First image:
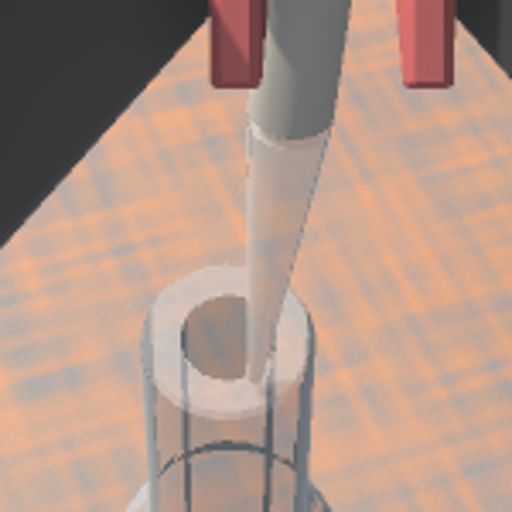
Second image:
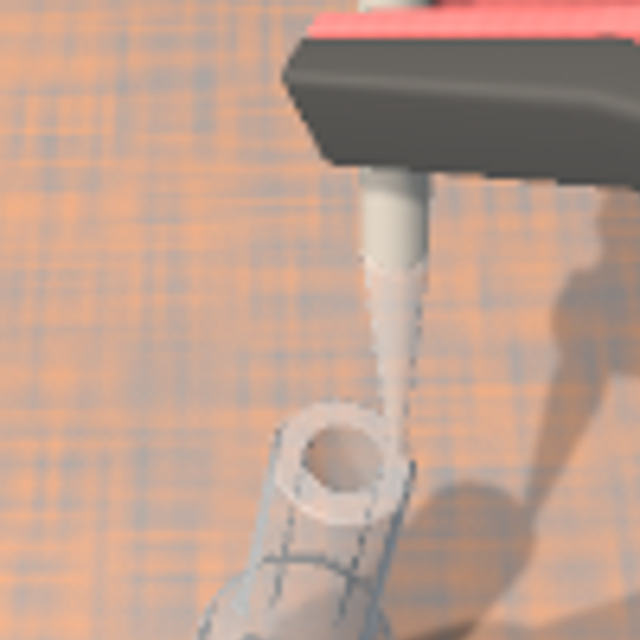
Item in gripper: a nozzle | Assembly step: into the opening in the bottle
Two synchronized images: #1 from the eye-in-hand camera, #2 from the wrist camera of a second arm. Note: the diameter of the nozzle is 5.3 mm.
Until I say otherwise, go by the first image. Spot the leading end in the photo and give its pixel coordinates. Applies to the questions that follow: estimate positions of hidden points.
(254, 377)

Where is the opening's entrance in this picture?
(228, 337)

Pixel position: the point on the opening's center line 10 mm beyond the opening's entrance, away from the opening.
(228, 257)

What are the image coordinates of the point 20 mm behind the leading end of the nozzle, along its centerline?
(283, 164)

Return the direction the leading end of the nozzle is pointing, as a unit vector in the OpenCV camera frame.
[-0.11, 0.82, 0.56]

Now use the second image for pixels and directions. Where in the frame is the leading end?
(396, 451)

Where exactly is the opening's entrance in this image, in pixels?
(343, 459)

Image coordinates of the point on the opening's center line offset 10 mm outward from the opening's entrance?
(359, 393)

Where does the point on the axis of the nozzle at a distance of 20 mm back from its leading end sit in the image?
(395, 285)

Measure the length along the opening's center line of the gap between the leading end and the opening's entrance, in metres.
0.001 m

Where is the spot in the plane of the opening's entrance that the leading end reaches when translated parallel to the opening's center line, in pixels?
(394, 460)

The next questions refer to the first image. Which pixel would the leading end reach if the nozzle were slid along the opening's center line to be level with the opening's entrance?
(254, 387)

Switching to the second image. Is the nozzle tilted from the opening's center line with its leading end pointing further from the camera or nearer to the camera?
Nearer

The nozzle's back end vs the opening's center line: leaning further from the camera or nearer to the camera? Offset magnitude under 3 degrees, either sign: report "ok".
Further

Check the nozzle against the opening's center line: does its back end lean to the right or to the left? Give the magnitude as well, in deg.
Left, 10 degrees

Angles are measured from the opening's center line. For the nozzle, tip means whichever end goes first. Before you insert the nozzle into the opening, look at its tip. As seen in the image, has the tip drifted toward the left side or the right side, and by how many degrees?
The right side, 10 degrees

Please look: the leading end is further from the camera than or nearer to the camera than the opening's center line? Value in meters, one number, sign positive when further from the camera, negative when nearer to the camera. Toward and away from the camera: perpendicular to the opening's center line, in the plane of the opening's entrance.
0.001

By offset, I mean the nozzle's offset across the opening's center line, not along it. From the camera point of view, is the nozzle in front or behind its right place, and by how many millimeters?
Behind, 1 mm
